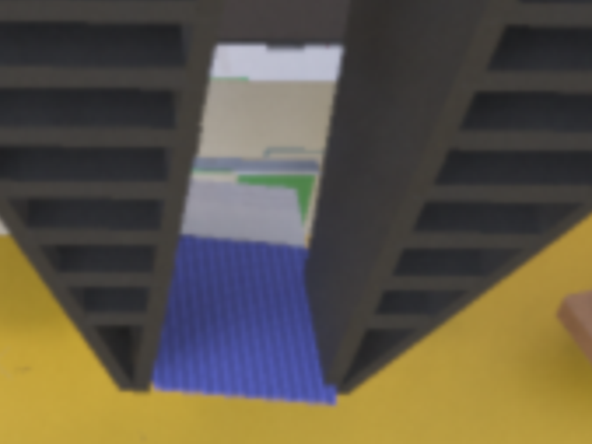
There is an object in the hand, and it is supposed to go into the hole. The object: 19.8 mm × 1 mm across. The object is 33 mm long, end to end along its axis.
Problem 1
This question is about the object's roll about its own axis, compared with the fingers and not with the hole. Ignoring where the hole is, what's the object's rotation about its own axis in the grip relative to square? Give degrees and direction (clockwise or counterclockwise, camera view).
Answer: 7° clockwise
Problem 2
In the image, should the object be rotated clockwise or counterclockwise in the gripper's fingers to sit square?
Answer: counterclockwise
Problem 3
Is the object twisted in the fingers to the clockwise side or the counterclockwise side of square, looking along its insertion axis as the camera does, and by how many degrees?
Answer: the clockwise side, 7 degrees
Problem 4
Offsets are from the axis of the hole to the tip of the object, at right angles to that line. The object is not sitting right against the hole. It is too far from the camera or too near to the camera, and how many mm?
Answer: Too near to the camera, by 8 mm.
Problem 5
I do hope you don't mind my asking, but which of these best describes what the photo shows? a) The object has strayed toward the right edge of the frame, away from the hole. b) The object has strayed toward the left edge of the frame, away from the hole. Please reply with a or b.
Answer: b
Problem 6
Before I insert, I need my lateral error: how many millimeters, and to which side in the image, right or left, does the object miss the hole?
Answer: 4 mm, left
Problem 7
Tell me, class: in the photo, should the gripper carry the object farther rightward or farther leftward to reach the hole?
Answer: It should carry it farther rightward.
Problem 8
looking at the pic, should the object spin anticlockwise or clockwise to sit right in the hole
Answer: anticlockwise
